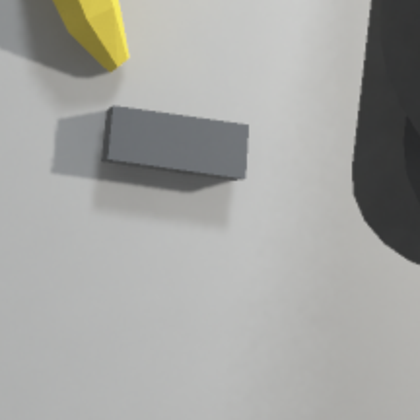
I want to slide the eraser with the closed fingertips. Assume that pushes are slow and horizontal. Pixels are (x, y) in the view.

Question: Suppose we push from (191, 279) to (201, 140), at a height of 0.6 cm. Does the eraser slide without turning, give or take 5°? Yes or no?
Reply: No
